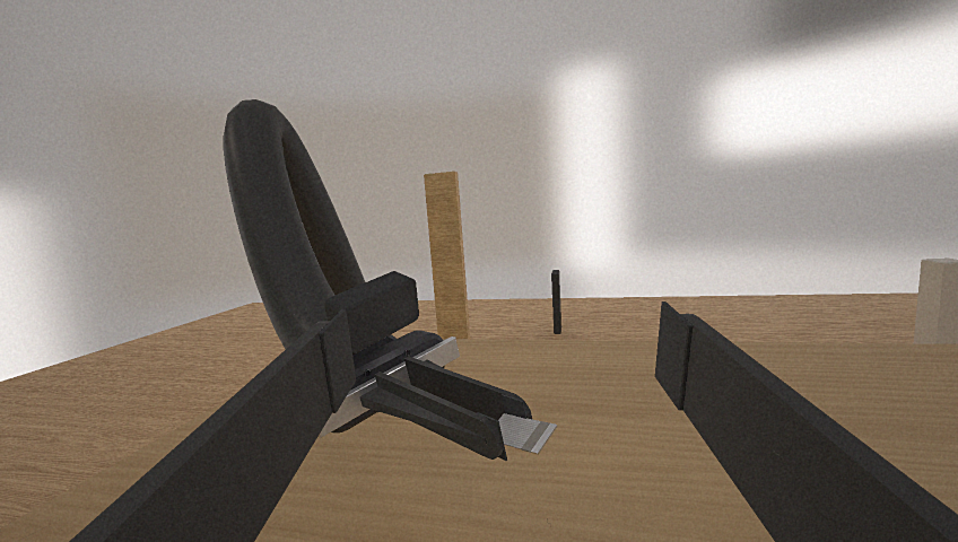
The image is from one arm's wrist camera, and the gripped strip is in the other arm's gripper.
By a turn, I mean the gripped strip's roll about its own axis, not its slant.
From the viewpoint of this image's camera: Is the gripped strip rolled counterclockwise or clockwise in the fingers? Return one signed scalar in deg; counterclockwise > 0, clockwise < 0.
11
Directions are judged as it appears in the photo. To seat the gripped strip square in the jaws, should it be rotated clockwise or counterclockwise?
clockwise
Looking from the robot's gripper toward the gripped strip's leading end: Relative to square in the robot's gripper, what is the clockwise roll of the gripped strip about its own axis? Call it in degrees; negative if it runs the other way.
11
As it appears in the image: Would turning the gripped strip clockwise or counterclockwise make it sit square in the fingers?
clockwise
